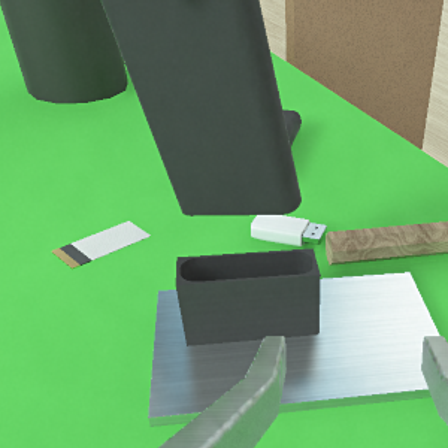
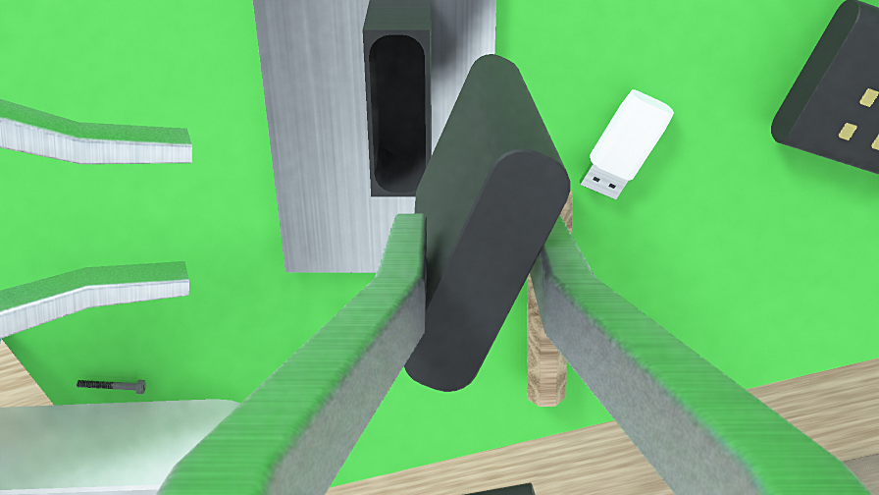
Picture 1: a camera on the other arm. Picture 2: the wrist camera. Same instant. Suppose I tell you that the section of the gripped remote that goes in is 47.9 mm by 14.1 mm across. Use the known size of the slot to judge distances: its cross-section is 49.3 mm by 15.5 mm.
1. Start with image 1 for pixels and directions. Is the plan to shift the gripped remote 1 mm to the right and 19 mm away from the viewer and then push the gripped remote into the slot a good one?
No. That move goes the wrong way. Swing the gripped remote's tail end 11 deg to the right, pivoting on its tip. Roll it 23 deg anticlockwise, as seen from its tail end. Move the gripped remote 1 mm to the right and 19 mm toward the viewer. Then push it straight in.
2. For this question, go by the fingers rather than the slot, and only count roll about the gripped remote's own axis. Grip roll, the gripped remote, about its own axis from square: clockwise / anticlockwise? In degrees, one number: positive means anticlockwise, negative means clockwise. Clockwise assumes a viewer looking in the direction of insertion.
-23
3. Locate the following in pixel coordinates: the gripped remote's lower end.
x=240, y=206
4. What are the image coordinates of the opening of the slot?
x=247, y=266
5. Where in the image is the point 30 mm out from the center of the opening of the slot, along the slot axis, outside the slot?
x=241, y=190
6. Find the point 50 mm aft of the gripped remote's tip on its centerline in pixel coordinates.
x=199, y=66
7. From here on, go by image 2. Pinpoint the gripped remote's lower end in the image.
x=467, y=138
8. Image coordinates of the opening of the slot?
x=398, y=118
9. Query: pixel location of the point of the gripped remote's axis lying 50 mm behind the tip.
x=473, y=197
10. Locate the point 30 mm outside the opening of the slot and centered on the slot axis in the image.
x=393, y=166
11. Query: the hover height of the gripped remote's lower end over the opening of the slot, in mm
14 mm
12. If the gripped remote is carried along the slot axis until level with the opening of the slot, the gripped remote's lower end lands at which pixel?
x=465, y=116
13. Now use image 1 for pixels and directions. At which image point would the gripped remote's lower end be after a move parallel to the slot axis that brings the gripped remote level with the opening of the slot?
x=243, y=238
